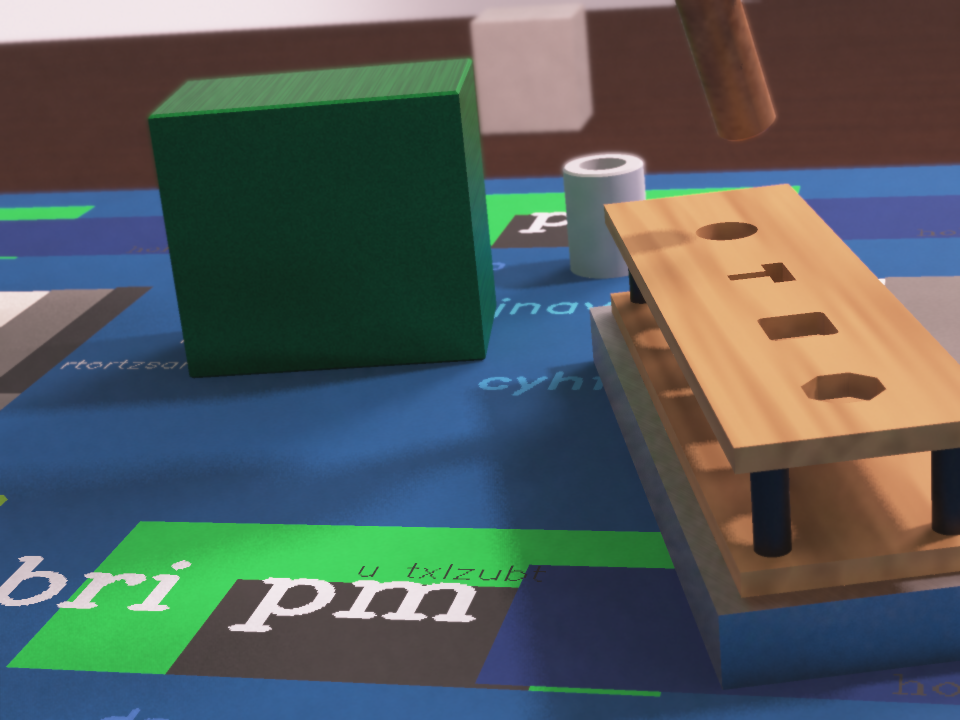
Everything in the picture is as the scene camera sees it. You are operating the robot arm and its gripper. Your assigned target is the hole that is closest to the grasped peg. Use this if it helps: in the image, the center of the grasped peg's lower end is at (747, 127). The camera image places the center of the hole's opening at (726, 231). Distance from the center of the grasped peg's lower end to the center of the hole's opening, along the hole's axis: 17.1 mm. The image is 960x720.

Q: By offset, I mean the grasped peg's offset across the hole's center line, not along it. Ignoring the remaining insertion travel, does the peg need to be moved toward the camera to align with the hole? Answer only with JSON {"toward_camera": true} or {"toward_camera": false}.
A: {"toward_camera": true}
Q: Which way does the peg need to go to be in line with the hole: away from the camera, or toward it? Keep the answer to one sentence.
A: It needs to go toward the camera.
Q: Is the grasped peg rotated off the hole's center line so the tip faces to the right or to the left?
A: Right
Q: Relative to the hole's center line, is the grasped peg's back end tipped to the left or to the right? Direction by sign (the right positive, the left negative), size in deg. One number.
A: -13.3
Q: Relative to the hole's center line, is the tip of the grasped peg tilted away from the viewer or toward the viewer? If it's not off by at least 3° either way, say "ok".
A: Away
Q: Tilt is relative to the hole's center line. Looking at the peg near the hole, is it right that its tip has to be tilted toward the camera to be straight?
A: Yes
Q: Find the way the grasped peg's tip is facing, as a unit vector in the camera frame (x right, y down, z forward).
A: [0.34, 0.80, 0.50]
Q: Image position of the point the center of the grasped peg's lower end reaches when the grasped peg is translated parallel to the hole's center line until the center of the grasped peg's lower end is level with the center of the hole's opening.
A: (751, 223)
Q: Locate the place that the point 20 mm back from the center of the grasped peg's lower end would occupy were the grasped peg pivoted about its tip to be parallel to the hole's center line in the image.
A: (742, 11)
